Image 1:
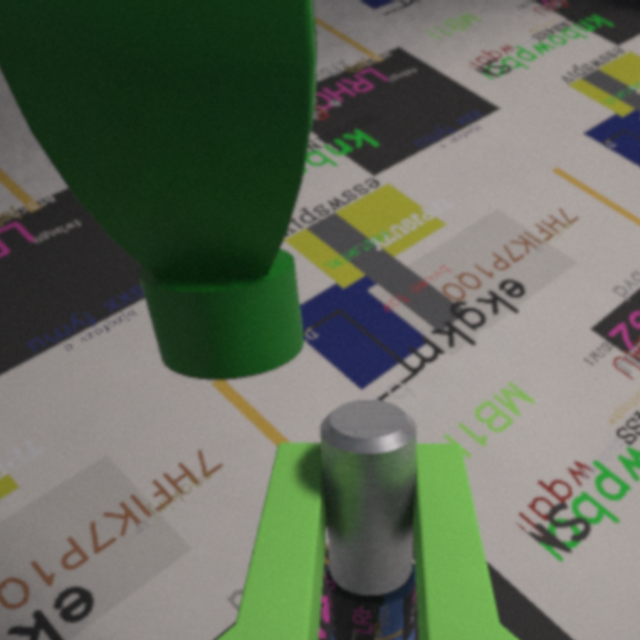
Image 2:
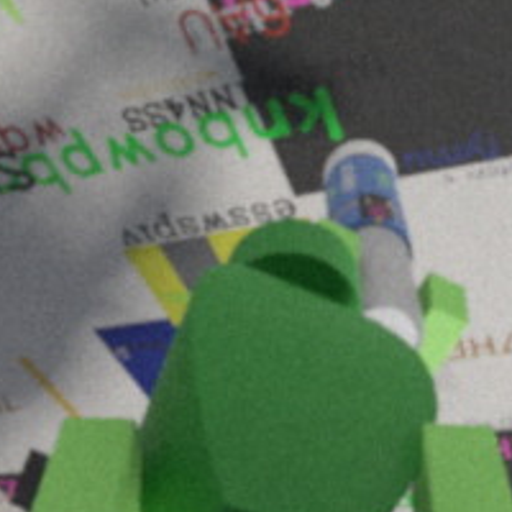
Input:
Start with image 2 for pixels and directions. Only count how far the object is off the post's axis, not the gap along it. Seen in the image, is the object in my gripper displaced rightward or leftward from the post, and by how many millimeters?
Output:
Leftward, 17.3 mm
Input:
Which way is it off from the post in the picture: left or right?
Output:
Left
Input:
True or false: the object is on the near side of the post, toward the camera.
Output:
True
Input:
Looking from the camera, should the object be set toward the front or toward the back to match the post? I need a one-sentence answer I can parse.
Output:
It should be set toward the back.
